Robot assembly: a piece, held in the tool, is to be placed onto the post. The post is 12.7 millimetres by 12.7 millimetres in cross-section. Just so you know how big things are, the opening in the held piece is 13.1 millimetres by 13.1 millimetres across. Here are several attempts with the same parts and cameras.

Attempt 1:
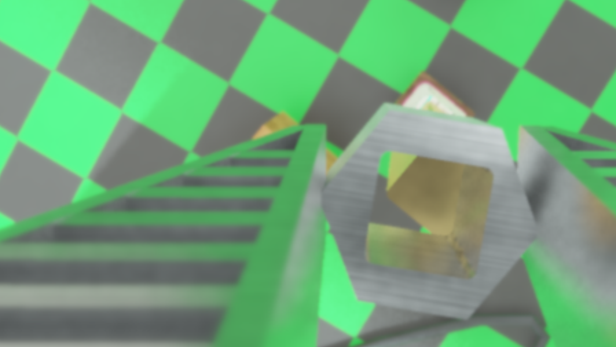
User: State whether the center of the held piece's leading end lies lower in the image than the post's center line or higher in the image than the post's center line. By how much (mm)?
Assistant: Higher, 1.5 mm

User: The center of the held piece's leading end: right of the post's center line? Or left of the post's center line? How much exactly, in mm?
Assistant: Left, 4.3 mm

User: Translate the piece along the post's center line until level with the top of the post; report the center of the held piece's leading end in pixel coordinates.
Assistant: (414, 179)

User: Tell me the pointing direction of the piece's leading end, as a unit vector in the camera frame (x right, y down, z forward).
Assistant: [0.01, -0.06, 1.00]

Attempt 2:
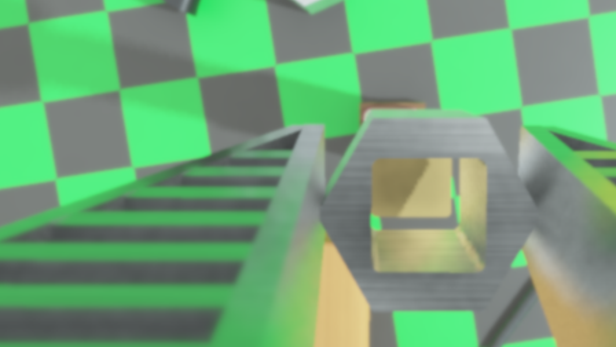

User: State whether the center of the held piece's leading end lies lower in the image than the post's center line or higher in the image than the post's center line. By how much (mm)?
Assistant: 0.0 mm

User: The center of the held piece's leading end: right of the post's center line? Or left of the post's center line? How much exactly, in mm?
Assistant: 0.0 mm

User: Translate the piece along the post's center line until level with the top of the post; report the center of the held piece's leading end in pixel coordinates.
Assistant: (411, 177)

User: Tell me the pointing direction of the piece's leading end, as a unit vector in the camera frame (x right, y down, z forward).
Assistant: [0.01, -0.06, 1.00]

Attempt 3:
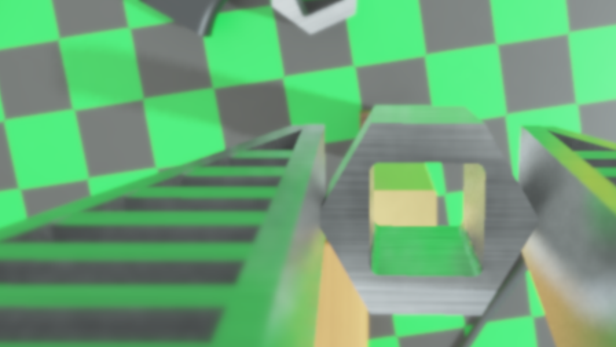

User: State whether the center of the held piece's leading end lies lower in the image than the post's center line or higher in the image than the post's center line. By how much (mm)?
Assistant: Higher, 15.6 mm

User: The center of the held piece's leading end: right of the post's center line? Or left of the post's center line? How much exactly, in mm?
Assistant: Right, 0.6 mm

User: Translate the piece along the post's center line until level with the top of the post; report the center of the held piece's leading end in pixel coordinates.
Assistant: (406, 142)

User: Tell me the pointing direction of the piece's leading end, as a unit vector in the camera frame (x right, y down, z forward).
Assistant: [0.04, -0.10, 0.99]

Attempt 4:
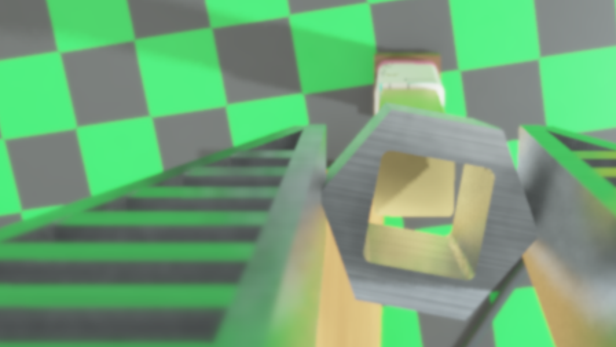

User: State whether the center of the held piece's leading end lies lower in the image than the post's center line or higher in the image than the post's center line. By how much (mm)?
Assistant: Higher, 1.7 mm

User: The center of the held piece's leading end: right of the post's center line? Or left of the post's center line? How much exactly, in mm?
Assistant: Left, 0.1 mm

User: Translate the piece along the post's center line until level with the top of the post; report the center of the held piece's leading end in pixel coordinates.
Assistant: (413, 167)

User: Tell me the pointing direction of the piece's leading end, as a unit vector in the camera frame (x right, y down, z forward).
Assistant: [0.01, -0.06, 1.00]

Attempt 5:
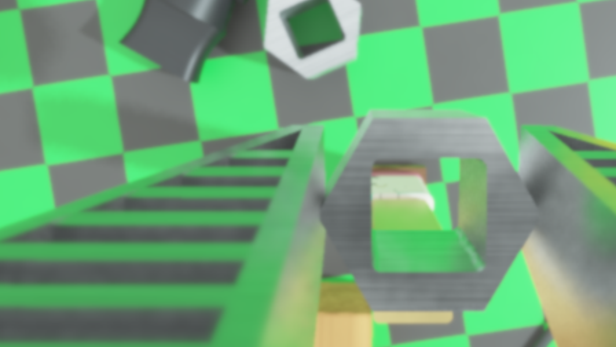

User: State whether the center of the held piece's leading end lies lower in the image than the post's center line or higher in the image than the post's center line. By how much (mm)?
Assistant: Higher, 17.3 mm

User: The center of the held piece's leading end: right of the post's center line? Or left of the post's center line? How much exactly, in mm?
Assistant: Left, 0.5 mm

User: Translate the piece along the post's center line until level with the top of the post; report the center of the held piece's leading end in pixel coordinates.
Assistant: (410, 176)

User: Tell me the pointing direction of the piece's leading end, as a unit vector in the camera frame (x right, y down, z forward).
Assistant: [0.00, -0.06, 1.00]

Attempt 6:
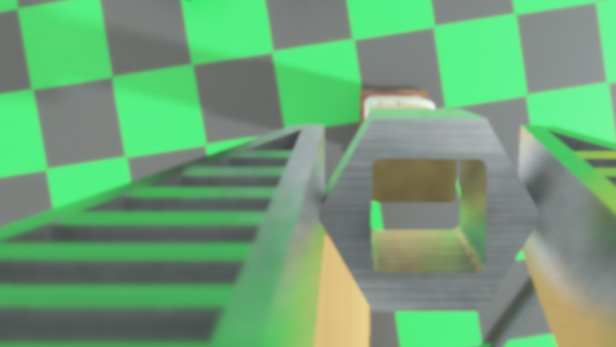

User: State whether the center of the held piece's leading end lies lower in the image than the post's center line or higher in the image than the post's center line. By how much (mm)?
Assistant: Lower, 3.3 mm

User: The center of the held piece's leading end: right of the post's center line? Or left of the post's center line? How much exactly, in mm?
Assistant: Left, 0.1 mm

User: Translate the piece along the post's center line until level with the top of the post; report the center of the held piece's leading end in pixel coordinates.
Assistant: (413, 182)

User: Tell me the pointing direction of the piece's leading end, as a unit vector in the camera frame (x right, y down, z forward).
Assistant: [0.01, -0.06, 1.00]
